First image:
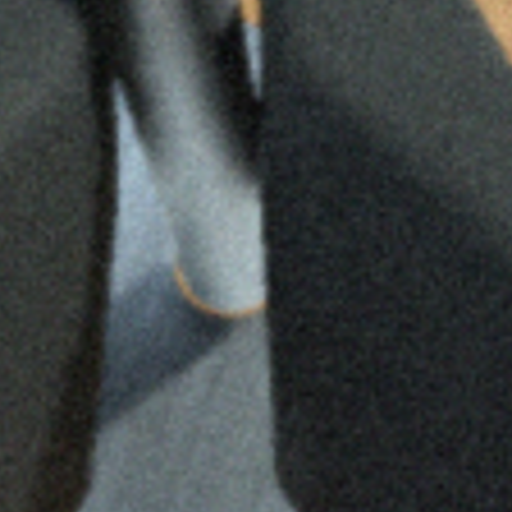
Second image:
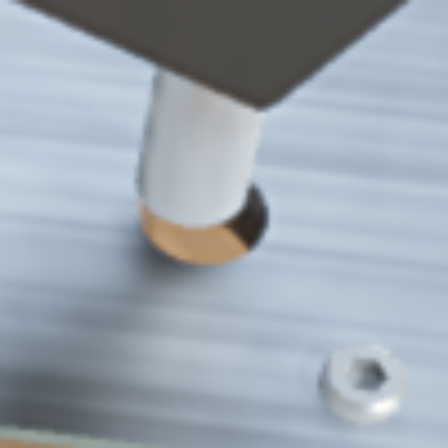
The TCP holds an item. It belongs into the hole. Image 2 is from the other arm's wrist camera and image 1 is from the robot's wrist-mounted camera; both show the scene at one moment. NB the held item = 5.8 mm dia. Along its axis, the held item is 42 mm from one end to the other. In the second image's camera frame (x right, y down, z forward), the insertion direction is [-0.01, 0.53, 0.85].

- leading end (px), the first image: (232, 260)
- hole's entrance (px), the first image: (233, 255)
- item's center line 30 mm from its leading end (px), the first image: (178, 44)
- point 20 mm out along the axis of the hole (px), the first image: (234, 127)
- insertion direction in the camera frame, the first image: [-0.06, 0.49, 0.87]
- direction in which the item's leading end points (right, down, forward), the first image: [0.02, 0.49, 0.87]
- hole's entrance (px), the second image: (202, 211)
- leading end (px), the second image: (190, 184)
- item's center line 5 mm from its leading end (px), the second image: (203, 118)
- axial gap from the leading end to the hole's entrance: 3 mm
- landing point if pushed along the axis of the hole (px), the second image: (183, 214)
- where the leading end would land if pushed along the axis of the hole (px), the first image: (232, 274)
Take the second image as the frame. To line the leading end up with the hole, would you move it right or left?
right
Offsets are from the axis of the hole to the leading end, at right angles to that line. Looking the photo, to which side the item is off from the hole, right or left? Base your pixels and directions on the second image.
Left
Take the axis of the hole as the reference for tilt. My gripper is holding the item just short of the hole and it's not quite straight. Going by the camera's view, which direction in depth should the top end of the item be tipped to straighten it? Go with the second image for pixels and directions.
Toward the camera
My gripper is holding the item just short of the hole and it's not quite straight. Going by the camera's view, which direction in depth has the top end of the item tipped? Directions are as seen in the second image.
Away from the camera
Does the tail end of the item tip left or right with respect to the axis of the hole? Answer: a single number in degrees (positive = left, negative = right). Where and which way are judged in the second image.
2.4
